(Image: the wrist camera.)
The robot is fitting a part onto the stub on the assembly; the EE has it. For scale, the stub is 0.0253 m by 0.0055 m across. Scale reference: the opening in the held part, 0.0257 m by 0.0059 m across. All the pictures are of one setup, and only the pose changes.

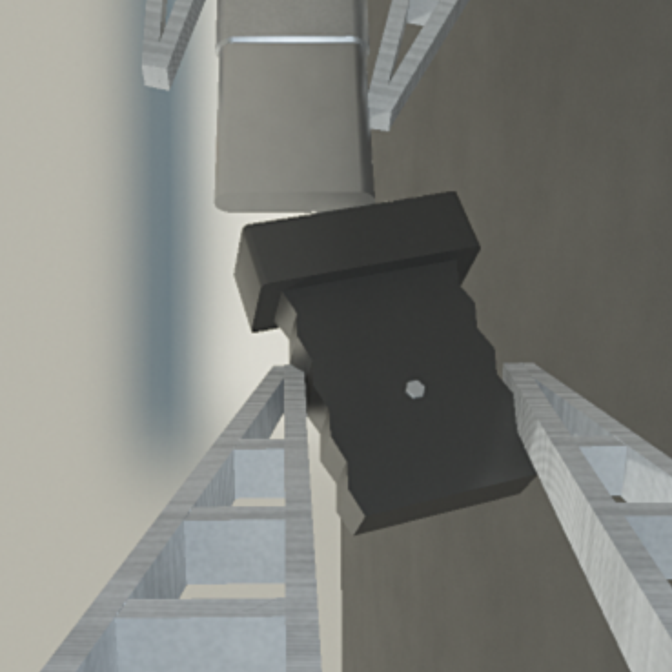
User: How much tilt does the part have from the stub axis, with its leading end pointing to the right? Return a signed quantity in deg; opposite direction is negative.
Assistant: -16
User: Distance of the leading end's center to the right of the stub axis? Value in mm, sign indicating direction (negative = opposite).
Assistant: 7.5
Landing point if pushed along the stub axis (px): (342, 199)
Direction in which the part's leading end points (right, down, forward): [-0.29, -0.84, 0.45]

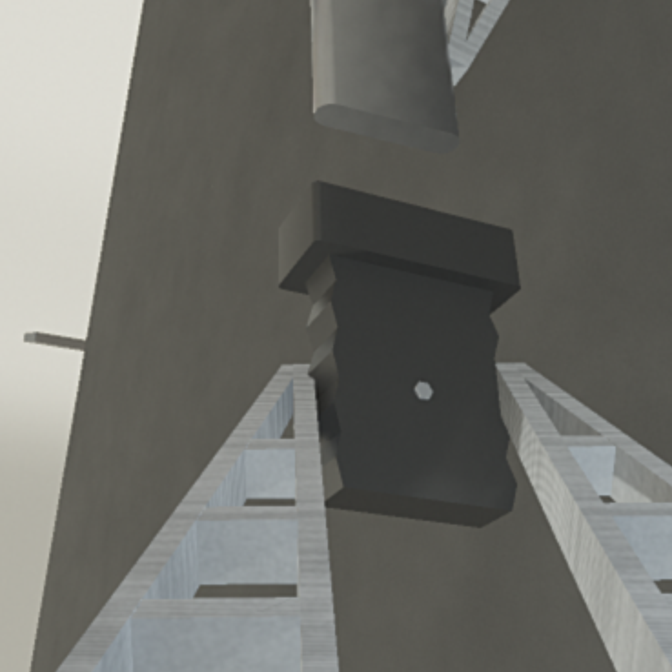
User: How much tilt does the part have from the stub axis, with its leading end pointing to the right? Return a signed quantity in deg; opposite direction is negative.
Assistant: 0
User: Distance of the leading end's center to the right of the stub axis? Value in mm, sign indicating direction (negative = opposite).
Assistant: 0.1
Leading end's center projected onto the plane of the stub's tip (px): (389, 140)
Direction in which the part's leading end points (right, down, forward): [-0.01, -0.87, 0.50]

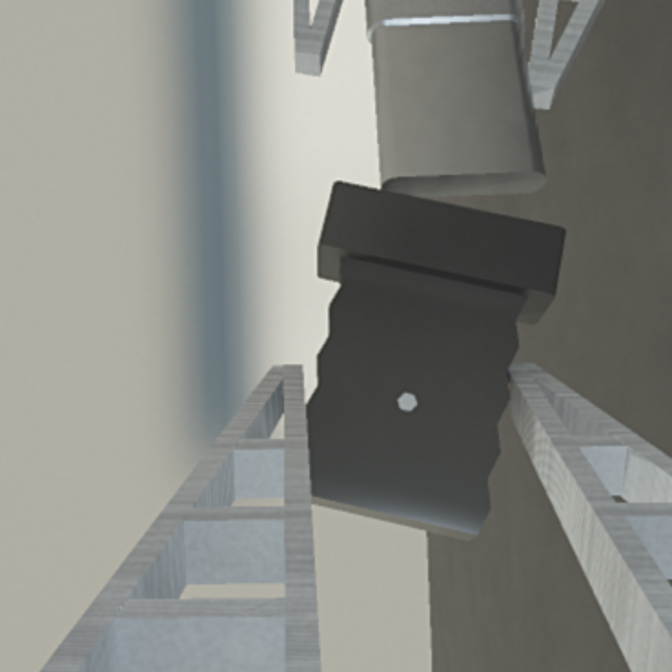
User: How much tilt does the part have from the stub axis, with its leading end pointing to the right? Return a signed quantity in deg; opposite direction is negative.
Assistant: 16
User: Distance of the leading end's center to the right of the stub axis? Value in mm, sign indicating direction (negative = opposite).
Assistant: -3.5
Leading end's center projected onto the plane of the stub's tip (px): (440, 185)
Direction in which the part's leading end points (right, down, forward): [0.23, -0.92, 0.30]

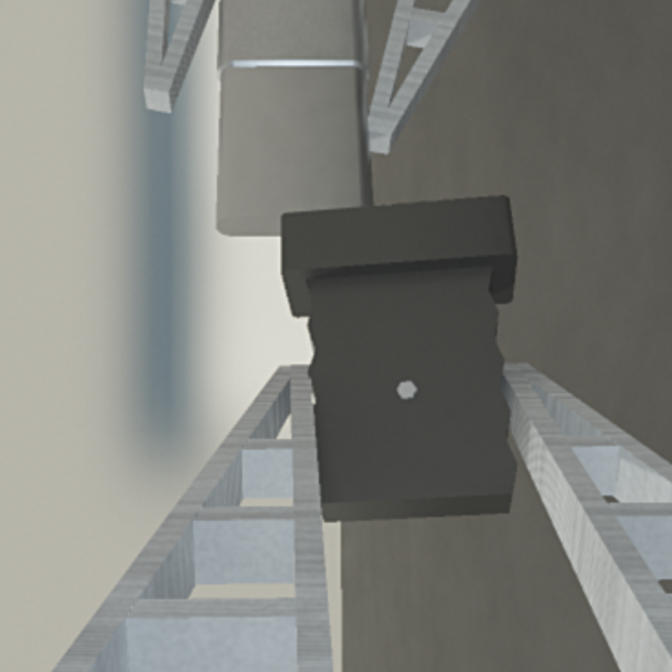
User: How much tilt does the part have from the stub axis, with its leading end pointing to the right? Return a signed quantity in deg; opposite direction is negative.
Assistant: 0
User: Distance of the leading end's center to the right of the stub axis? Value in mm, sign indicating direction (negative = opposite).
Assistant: 15.6
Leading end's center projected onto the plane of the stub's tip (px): (394, 214)
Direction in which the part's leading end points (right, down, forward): [-0.01, -0.87, 0.50]

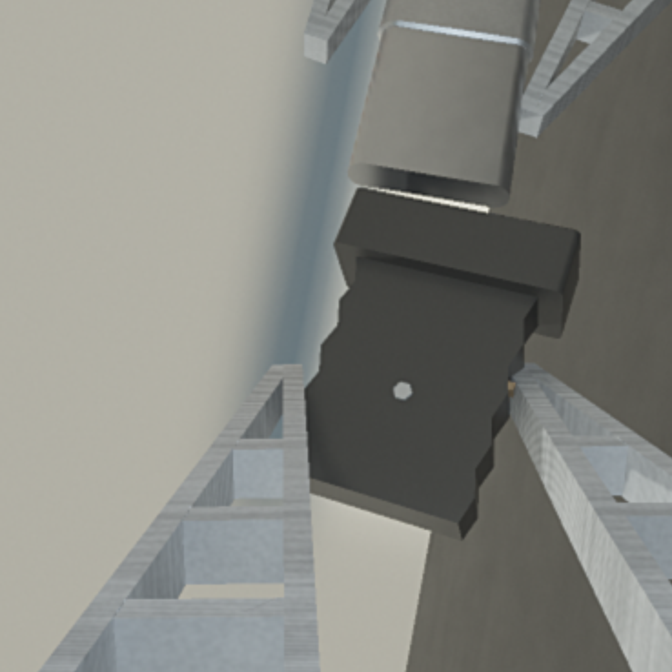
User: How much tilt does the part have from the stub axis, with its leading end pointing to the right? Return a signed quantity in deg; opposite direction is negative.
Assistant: 9
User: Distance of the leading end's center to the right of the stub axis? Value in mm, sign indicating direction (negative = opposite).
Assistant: 7.2
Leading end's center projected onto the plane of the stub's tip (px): (472, 200)
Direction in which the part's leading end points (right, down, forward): [0.36, -0.85, 0.39]

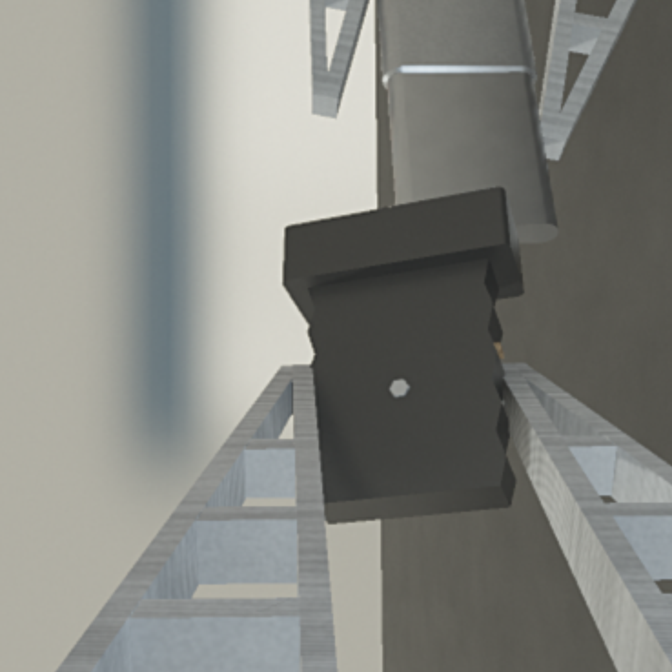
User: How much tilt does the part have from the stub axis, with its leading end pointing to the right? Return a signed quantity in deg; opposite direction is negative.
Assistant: 2
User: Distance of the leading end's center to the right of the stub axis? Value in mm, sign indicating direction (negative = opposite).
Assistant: -11.8
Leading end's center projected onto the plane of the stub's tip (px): (400, 227)
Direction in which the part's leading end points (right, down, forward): [0.02, -0.85, 0.53]

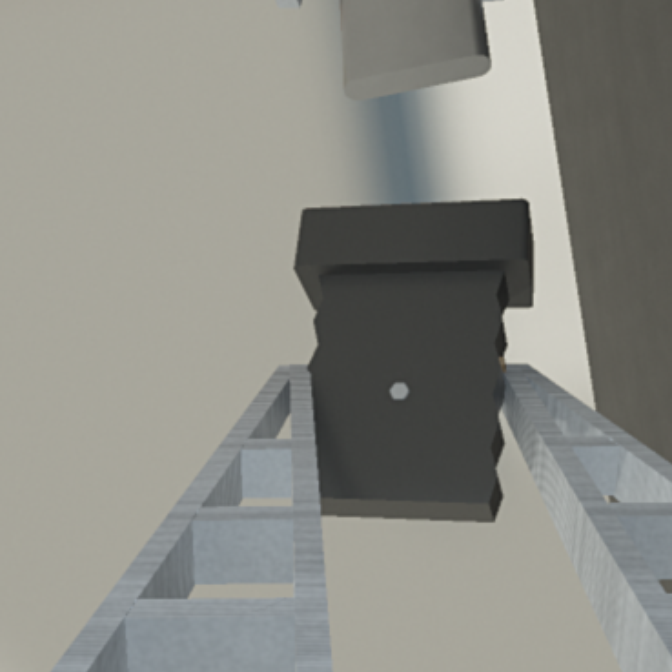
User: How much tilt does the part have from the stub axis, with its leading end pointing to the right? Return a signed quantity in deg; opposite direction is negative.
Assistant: 8
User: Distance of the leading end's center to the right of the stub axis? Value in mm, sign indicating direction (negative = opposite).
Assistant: -1.8
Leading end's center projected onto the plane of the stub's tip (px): (405, 75)
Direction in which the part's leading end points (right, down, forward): [0.12, -0.88, 0.47]

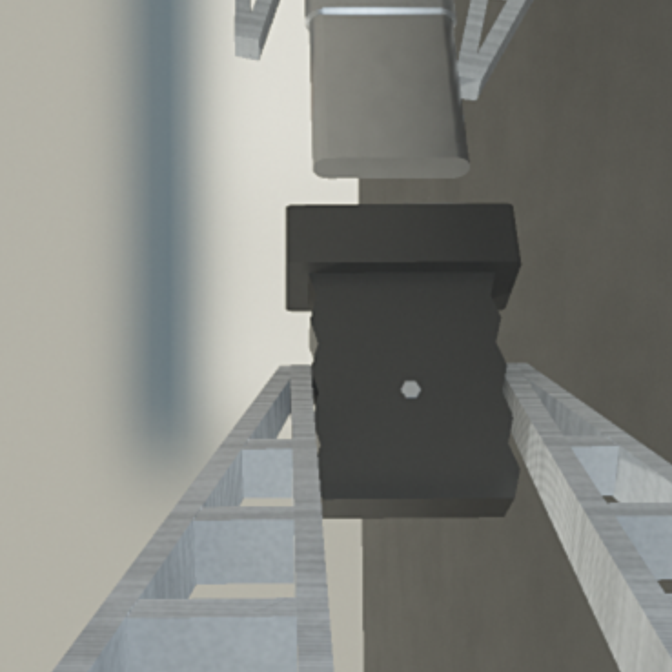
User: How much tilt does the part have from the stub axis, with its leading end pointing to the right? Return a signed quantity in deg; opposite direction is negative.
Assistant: 0
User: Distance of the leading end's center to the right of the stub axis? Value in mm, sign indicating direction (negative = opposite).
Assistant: 0.0
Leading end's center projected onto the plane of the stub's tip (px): (391, 168)
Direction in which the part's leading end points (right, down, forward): [-0.01, -0.87, 0.50]
